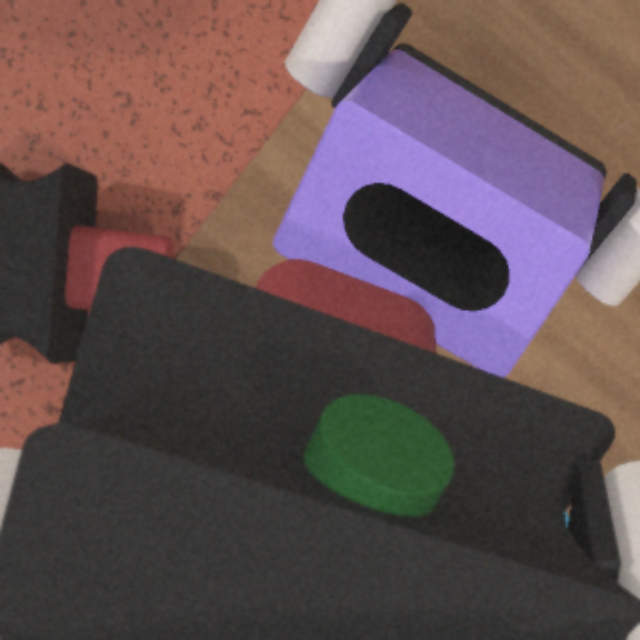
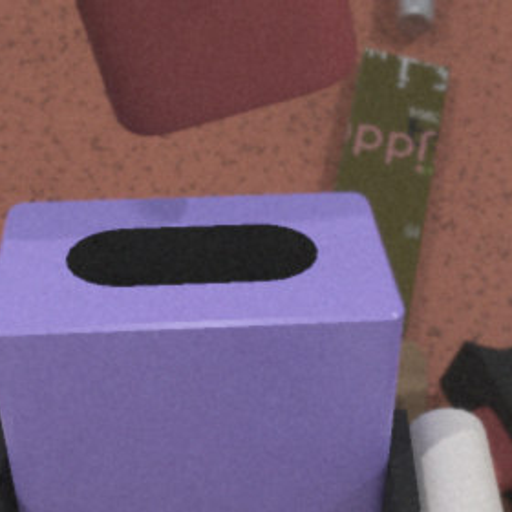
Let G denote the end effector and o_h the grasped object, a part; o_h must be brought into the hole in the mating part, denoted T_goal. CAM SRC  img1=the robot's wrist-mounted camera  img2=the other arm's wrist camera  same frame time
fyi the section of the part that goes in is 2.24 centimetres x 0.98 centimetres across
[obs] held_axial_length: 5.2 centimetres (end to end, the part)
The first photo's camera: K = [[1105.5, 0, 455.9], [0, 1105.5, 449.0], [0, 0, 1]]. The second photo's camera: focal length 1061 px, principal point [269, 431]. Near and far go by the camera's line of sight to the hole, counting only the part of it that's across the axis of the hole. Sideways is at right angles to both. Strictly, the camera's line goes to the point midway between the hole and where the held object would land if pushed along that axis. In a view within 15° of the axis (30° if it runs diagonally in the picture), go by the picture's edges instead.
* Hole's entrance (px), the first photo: [426, 248]
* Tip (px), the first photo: [347, 310]
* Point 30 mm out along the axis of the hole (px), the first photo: [367, 357]
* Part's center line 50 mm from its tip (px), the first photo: [317, 620]
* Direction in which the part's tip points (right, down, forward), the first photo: [-0.03, -0.63, 0.78]
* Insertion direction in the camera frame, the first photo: [0.18, -0.53, 0.83]
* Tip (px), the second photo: [238, 92]
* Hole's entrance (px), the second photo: [192, 254]
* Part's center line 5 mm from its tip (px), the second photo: [224, 37]
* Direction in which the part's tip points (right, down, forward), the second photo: [0.22, 0.74, 0.64]
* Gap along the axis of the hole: 13 mm
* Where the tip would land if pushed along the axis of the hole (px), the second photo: [239, 218]
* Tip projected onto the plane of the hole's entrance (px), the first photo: [372, 269]
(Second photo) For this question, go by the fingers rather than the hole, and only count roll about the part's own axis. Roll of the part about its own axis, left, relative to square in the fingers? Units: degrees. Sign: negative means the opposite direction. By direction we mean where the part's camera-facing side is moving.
22
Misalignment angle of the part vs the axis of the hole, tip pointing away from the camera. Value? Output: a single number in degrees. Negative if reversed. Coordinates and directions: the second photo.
1
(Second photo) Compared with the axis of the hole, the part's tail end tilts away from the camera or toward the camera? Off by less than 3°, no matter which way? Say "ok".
ok
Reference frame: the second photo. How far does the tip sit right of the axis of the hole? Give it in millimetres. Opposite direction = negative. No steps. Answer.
4
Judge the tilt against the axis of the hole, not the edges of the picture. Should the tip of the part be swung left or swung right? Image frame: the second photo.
It should be swung left.
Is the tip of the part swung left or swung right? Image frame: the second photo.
It's swung right.
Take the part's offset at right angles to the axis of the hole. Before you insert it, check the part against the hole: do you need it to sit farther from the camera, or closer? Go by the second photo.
Closer
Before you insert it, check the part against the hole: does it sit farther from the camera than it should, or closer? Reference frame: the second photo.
Farther
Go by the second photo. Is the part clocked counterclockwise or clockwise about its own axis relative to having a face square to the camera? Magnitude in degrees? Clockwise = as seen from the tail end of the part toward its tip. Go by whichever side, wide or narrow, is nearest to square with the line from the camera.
Counterclockwise, 1°
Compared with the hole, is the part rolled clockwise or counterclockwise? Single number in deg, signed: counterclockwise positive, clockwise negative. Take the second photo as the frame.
4
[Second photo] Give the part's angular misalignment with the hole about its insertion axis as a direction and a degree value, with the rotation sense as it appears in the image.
anticlockwise 4 deg
